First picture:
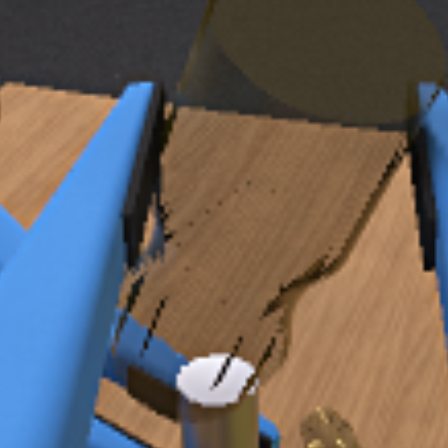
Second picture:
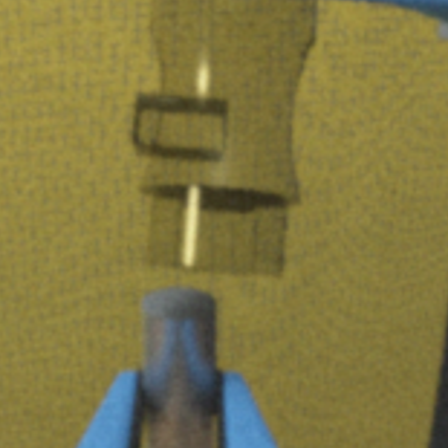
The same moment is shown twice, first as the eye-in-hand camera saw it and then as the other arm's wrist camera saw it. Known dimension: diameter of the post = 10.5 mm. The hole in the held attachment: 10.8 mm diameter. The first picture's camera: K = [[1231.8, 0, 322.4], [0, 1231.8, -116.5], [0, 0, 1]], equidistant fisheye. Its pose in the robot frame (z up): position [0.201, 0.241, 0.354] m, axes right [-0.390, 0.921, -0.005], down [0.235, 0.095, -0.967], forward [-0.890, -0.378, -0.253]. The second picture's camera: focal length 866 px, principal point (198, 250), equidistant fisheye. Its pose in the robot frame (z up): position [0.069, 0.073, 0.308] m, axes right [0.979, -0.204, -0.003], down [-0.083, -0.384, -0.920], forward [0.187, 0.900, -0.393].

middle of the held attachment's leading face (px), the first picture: (183, 360)
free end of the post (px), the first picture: (217, 379)
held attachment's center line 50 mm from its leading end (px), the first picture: (303, 92)
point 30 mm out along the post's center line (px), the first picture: (208, 181)
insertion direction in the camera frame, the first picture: [-0.01, 0.96, 0.26]
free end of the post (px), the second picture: (179, 303)
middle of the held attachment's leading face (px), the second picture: (213, 271)
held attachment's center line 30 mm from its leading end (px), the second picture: (230, 54)
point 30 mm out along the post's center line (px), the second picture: (177, 88)
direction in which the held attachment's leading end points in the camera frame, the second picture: [-0.08, 1.00, -0.05]
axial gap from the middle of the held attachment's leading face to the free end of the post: 5.4 mm
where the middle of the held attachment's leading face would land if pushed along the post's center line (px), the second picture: (213, 307)
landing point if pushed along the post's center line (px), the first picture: (185, 393)

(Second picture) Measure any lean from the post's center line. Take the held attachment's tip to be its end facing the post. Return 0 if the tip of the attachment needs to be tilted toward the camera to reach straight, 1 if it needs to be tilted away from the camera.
1

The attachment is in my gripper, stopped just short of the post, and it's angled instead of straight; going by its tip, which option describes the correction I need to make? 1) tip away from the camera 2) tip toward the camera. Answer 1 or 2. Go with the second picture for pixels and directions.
1

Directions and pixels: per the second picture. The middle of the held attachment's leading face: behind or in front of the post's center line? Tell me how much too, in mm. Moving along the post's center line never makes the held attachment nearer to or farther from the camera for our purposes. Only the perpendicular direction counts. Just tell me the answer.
in front, 1.4 mm

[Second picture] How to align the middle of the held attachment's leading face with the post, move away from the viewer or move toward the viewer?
away

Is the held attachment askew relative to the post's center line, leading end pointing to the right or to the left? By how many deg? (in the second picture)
left, 5°

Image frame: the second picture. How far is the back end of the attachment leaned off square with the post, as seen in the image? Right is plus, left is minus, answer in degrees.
5°

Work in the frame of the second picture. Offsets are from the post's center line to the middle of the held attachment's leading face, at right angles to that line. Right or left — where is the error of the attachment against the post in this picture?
Right

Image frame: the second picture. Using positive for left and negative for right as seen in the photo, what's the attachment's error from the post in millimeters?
-4.7 mm

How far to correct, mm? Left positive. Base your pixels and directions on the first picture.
-4.2 mm

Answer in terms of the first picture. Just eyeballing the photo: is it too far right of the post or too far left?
It's too far left.

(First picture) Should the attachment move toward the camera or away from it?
away

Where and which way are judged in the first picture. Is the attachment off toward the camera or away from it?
toward
